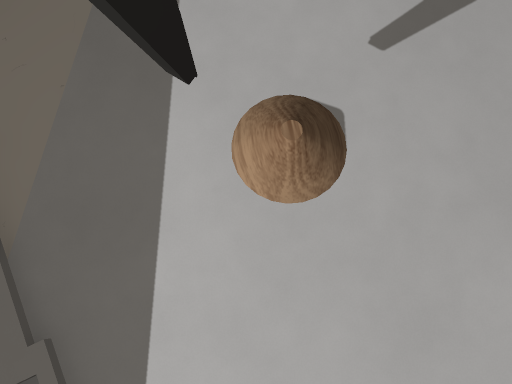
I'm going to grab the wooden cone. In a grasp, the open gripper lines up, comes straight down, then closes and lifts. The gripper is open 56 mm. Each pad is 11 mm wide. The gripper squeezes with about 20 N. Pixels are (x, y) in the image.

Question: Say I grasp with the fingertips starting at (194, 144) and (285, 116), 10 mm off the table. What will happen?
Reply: A finger hits the wooden cone on the way in.
